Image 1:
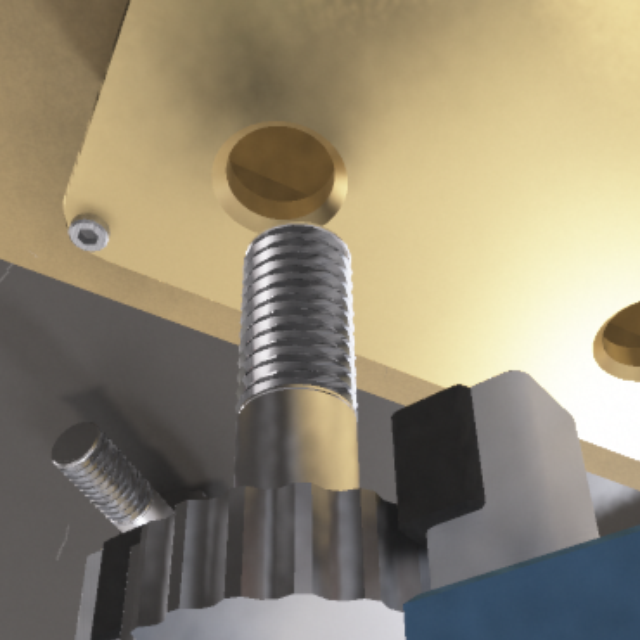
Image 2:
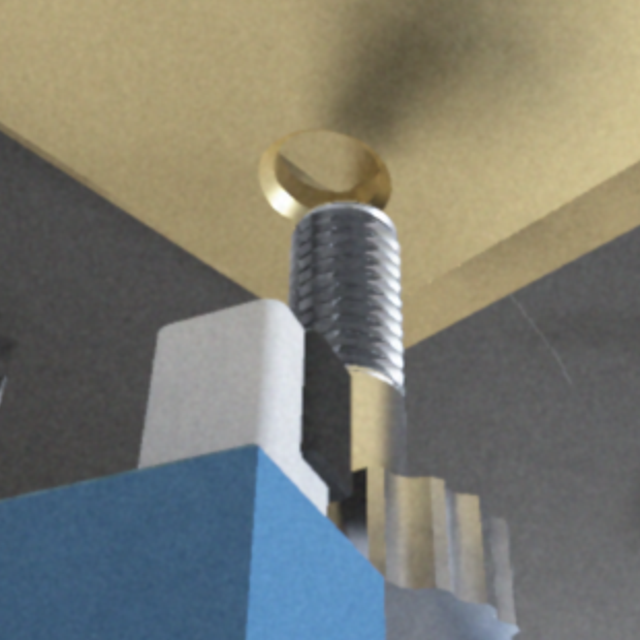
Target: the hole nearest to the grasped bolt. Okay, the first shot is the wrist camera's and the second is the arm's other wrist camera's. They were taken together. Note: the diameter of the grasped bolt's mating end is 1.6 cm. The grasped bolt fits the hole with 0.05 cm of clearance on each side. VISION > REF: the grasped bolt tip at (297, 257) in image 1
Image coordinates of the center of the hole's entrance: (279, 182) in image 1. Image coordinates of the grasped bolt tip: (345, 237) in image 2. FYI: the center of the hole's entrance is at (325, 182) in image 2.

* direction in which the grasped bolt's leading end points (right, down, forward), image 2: [0.00, -0.82, 0.57]
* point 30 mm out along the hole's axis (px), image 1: (264, 314)
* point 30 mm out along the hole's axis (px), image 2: (294, 334)
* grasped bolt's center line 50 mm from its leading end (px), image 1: (296, 568)
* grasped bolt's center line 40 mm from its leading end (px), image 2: (343, 476)
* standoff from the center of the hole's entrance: 13 mm
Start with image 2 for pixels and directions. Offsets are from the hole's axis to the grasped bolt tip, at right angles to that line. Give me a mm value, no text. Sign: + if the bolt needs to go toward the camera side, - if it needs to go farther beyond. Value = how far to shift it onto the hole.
-3
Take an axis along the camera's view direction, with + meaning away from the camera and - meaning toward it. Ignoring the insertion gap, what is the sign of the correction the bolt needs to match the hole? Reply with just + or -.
+
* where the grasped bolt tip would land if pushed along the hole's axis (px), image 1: (301, 205)
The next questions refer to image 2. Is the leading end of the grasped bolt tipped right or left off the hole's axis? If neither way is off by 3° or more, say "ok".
left
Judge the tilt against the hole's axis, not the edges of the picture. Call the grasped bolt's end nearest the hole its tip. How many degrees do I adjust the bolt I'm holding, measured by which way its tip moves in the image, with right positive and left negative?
7.0°
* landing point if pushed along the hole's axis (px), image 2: (356, 175)
